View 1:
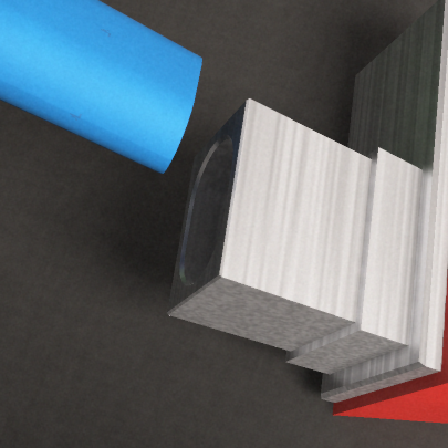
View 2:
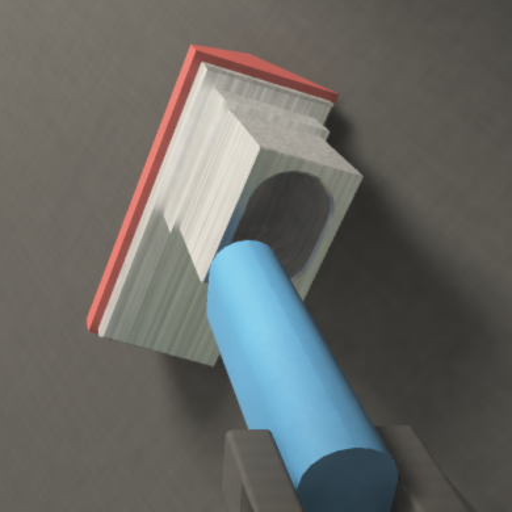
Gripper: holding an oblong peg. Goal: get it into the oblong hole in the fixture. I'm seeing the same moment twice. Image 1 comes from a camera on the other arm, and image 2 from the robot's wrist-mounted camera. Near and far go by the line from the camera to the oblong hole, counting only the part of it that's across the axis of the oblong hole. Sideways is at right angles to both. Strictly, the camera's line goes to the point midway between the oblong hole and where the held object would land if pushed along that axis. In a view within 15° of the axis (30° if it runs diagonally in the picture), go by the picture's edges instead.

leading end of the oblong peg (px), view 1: (181, 114)
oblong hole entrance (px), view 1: (205, 209)
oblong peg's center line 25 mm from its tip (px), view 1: (33, 39)
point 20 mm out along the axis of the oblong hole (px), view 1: (97, 167)
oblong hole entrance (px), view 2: (280, 231)
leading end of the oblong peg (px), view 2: (242, 289)
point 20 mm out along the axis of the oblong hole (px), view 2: (311, 275)
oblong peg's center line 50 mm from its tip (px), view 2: (331, 481)
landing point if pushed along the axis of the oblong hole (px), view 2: (231, 267)
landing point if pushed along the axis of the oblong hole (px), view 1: (230, 137)
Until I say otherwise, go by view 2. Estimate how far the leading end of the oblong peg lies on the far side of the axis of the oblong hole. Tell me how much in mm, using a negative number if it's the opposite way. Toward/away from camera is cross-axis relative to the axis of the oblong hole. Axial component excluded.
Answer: 2.6
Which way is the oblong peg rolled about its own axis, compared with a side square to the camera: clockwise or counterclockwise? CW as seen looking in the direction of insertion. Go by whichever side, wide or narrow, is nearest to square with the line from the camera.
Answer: clockwise
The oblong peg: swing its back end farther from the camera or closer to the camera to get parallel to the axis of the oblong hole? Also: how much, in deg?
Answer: closer, 6.5°
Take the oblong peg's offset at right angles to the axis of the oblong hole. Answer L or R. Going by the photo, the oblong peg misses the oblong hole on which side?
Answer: L
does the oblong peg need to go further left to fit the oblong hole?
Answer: no
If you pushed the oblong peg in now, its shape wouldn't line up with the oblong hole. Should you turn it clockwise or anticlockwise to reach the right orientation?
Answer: Turn it clockwise.
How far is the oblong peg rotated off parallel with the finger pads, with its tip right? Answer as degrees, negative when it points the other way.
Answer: -1.9
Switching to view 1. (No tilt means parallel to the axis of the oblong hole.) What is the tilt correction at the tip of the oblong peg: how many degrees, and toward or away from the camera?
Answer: 6.1° away from the camera
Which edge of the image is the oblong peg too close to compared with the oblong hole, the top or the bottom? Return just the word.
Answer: top
